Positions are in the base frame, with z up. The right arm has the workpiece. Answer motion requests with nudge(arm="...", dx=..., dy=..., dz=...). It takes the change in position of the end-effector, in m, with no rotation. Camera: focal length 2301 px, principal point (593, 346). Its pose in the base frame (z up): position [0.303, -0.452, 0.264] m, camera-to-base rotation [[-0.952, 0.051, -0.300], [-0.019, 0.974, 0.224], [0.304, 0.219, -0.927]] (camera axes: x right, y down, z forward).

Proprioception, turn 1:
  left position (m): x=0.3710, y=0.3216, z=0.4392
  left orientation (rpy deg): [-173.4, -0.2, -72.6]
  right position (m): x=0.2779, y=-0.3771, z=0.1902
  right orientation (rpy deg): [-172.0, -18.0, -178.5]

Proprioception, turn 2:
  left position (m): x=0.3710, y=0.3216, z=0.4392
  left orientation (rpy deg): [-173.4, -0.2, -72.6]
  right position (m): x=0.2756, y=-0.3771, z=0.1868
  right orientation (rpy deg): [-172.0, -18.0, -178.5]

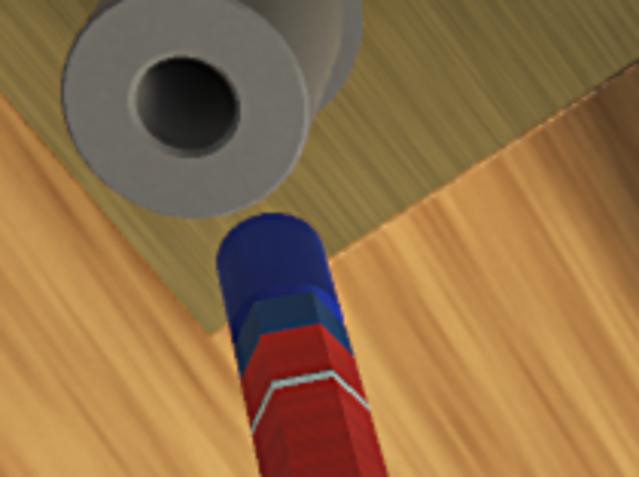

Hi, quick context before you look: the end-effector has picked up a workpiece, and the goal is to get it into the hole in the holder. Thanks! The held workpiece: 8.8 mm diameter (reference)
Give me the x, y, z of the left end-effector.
x=0.3710, y=0.3216, z=0.4392
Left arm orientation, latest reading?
[-173.4, -0.2, -72.6]
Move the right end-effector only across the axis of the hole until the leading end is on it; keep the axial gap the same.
nudge(arm="right", dx=0.0125, dy=0.0007, dz=-0.0045)
